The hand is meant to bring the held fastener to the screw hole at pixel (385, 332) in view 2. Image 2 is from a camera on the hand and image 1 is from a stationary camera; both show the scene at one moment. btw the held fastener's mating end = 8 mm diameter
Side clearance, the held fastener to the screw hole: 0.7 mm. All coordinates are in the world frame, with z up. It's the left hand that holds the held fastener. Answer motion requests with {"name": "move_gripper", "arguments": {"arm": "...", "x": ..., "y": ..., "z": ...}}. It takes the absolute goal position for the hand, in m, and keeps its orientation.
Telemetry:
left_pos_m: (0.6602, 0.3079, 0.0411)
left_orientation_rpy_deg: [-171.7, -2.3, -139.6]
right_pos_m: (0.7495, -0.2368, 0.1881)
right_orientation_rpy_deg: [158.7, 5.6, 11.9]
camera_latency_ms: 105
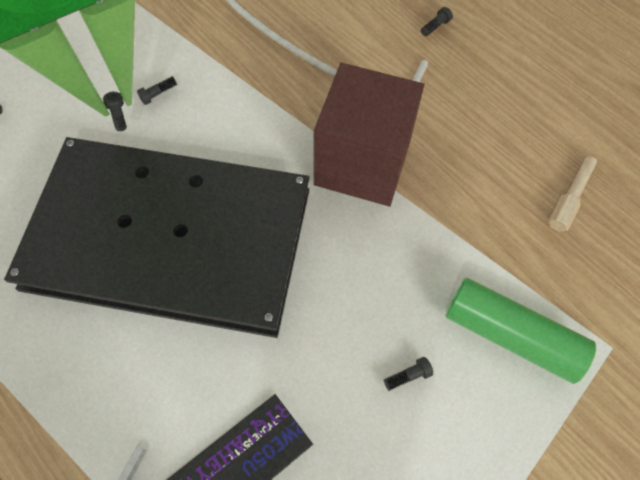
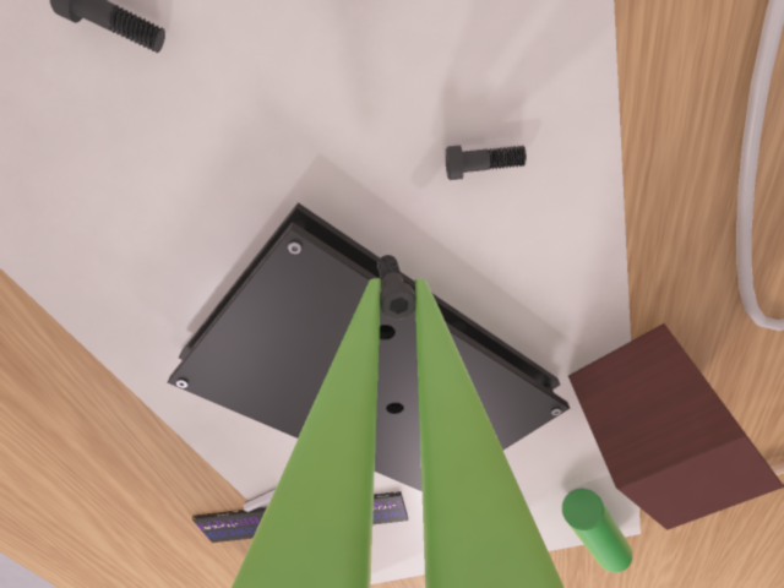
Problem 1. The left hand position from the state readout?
(0.6602, 0.3079, 0.0411)
